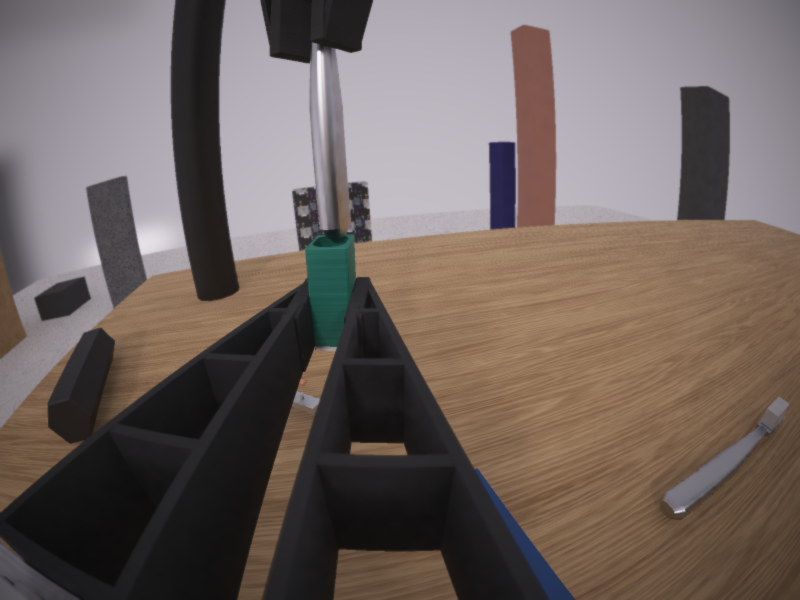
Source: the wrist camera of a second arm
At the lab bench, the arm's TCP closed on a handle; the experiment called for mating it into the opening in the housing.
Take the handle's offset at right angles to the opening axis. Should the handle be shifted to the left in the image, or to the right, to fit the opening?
It should be shifted to the left.
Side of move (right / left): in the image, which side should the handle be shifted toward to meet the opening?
Left
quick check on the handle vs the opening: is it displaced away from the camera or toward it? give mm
away from the camera, 6 mm
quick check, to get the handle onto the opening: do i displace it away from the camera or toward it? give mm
toward the camera, 6 mm
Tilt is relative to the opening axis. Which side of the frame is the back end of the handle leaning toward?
Left
